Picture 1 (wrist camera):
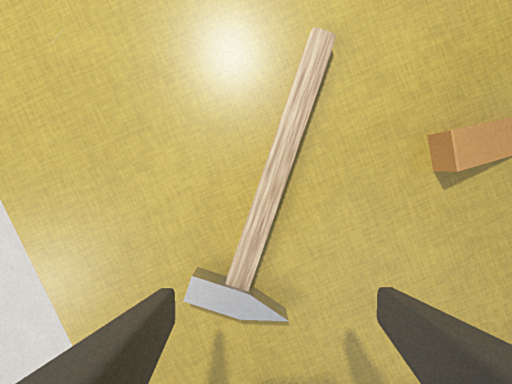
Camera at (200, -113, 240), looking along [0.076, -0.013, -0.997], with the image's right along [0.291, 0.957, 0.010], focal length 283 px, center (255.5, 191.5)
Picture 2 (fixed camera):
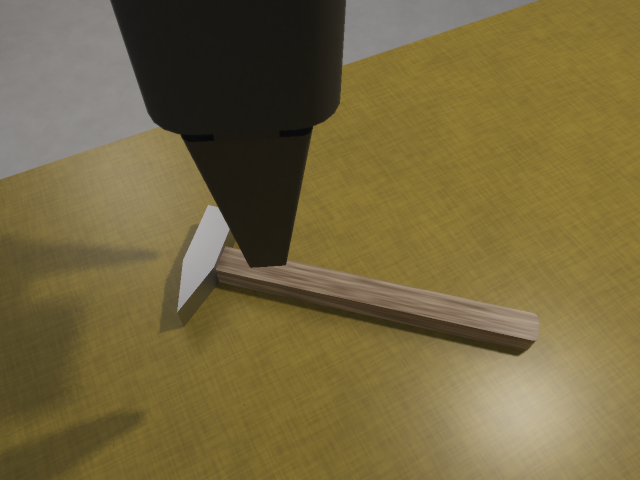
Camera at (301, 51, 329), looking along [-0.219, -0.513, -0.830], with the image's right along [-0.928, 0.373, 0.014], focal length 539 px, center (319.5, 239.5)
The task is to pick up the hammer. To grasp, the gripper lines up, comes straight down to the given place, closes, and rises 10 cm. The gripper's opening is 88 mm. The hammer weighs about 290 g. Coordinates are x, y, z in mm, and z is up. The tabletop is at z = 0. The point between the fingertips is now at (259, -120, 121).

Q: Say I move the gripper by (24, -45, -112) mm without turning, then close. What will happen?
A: It's held firmly, and lifts cleanly.

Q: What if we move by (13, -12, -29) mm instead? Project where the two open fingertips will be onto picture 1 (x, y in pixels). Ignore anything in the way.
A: (176, 308) and (338, 307)

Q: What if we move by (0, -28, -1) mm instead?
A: (115, 322) and (315, 321)
